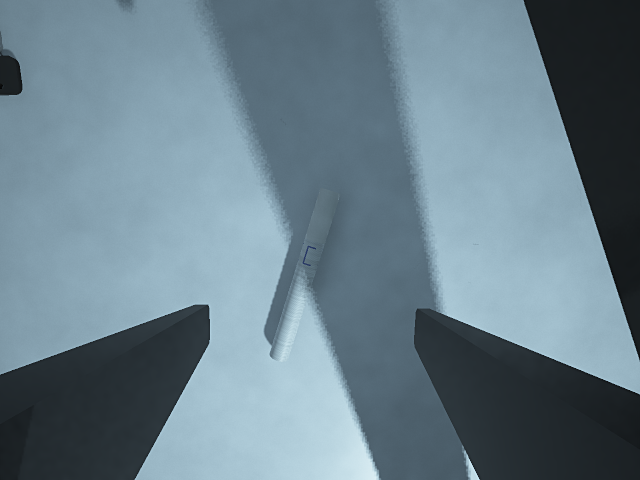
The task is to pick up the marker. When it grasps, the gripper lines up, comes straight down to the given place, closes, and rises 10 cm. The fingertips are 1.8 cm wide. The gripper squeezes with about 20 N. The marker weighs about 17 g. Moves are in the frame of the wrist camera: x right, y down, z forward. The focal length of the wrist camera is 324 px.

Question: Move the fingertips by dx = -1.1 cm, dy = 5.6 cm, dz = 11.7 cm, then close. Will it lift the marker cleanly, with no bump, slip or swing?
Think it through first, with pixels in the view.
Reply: Open fingertips: (244, 354) and (360, 356)
Their height above the table: 0.3 cm
Way in: clear.
The fingers overlap it by 1.3 cm from their tips.
Width at the pads: 1.7 cm
Once gripped, the pads press on it head-on.
Weight: about 17 g
Center of mass: (304, 275), 6.8 cm horizontally from the middle of where it's gripped
The pads can hold that.
Answer: Yes

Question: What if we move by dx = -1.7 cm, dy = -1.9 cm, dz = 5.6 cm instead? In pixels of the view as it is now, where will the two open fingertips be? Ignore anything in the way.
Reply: (212, 270) and (362, 273)

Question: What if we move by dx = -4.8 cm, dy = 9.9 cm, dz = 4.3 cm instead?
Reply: (153, 468) and (314, 470)
